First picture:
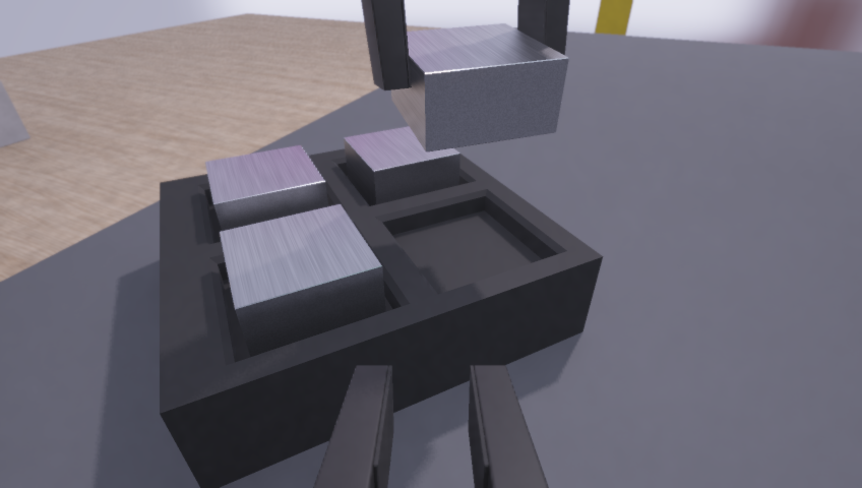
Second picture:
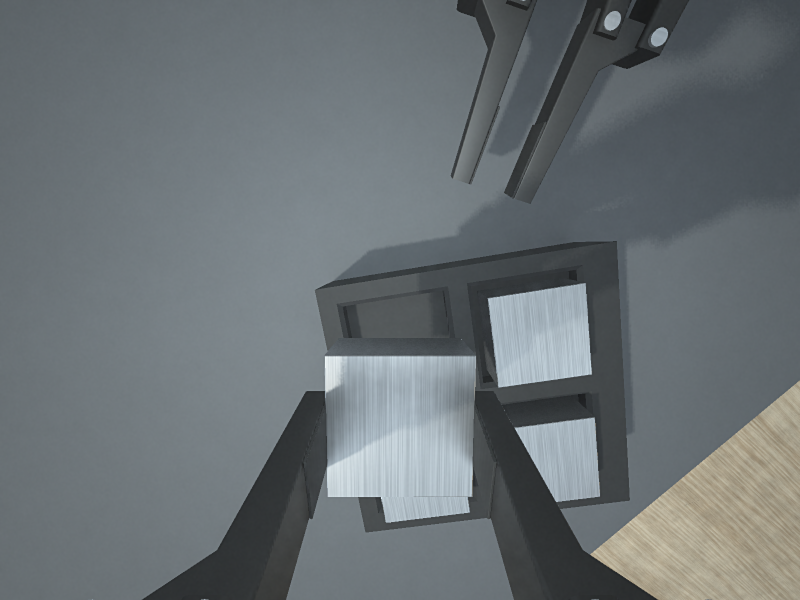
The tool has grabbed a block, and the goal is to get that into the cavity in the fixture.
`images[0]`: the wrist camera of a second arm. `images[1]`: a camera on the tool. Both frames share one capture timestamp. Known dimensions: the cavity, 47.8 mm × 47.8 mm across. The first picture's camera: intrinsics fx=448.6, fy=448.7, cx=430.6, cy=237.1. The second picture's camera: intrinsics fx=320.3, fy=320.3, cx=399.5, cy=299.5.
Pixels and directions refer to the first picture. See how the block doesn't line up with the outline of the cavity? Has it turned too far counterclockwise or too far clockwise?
clockwise

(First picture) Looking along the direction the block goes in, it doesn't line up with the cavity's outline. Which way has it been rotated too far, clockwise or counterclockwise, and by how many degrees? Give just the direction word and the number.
clockwise 9

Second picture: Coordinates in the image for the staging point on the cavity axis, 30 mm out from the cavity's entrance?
(399, 374)

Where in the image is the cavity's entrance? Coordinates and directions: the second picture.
(400, 348)

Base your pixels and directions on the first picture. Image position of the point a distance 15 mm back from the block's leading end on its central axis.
(470, 67)

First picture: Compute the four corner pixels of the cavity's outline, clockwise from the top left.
(381, 217), (485, 191), (559, 249), (438, 289)

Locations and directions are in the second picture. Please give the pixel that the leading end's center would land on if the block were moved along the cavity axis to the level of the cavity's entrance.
(401, 353)

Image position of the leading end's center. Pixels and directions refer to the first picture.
(467, 115)

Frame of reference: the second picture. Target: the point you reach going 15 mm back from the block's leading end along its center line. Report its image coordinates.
(400, 416)

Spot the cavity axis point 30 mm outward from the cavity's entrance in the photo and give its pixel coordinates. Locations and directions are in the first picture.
(469, 157)

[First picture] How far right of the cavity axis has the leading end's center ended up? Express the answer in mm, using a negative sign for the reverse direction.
-1.3

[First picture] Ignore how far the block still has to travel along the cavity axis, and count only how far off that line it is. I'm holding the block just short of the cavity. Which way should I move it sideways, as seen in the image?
Right.

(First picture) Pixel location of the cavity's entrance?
(465, 232)

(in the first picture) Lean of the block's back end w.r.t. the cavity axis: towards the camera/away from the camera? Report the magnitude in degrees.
4° towards

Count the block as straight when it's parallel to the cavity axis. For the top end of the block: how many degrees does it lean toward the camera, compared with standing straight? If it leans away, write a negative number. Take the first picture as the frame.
+4°

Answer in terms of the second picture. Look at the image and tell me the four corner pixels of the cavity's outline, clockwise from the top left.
(341, 307), (444, 291), (458, 388), (360, 402)

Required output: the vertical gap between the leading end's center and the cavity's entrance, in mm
43.5

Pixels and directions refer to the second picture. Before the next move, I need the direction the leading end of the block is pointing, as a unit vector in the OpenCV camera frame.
[-0.01, -0.10, 0.99]

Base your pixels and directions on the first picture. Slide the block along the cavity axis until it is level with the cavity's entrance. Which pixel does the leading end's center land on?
(462, 229)

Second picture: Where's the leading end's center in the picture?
(399, 396)

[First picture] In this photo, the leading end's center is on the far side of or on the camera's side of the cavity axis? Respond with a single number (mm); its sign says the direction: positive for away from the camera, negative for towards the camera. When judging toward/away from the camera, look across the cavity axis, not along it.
1.9
